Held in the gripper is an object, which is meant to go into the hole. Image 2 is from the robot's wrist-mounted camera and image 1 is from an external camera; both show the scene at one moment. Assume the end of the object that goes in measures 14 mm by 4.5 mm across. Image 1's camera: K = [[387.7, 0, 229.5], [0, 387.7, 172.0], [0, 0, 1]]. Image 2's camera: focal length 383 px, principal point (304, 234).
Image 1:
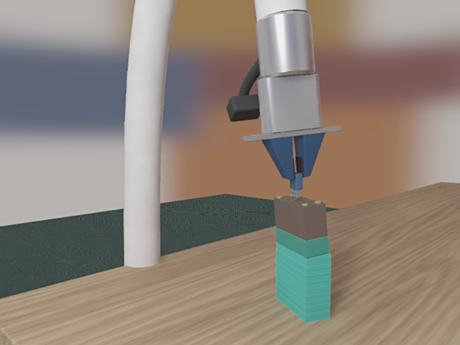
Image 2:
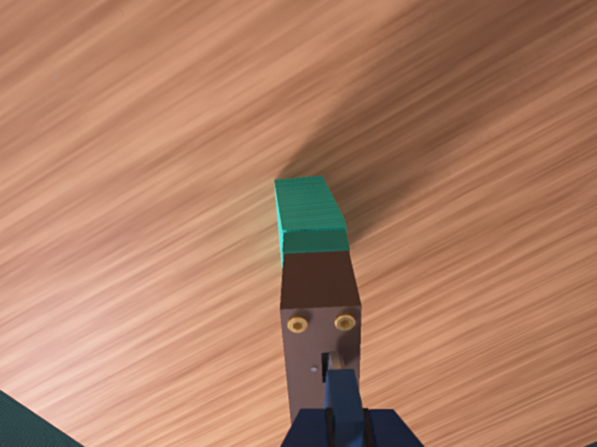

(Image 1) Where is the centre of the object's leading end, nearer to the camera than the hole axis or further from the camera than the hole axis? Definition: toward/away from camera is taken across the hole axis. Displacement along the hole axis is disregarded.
further
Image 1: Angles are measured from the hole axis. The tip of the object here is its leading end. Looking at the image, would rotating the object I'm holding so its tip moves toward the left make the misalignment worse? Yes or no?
Yes
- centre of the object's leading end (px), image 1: (296, 196)
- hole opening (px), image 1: (296, 199)
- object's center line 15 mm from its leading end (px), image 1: (296, 183)
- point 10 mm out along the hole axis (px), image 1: (295, 190)
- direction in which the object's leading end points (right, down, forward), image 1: [0.05, 0.99, 0.11]
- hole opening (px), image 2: (329, 367)
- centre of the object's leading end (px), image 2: (334, 365)
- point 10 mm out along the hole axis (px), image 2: (331, 391)
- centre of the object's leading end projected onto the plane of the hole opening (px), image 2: (334, 360)
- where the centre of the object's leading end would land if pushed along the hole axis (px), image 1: (296, 198)
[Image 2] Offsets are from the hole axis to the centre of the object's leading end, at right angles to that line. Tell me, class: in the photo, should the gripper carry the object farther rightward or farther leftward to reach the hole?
It should carry it farther leftward.
